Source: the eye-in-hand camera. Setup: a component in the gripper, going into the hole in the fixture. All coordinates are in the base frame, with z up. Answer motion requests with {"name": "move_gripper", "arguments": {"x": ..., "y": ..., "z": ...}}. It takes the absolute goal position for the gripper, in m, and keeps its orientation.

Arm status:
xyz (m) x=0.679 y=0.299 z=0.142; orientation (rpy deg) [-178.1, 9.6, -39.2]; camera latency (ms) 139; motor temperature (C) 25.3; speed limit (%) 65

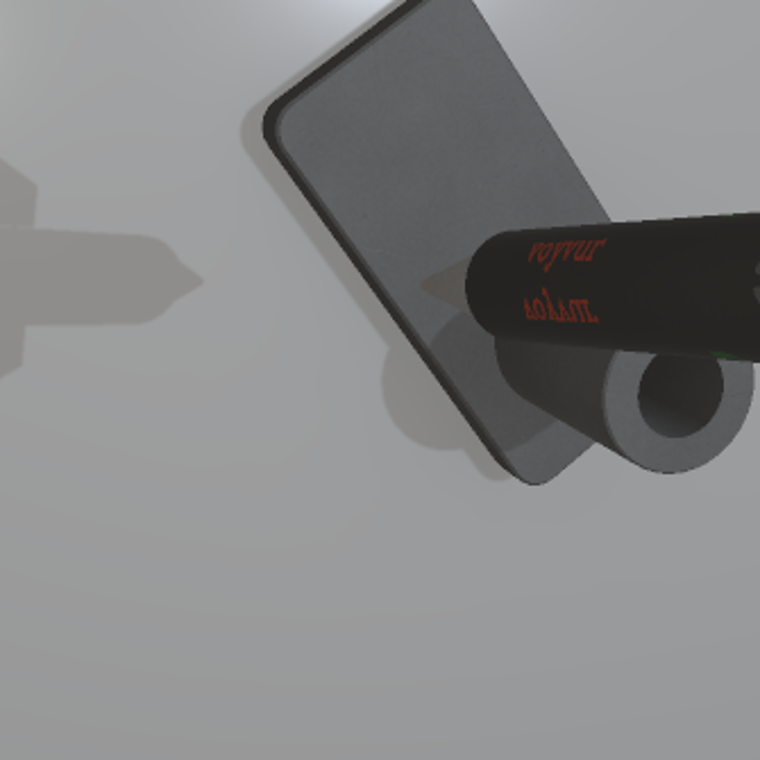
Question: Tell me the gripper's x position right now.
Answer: 0.679
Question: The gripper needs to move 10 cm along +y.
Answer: {"name": "move_gripper", "arguments": {"x": 0.679, "y": 0.399, "z": 0.142}}
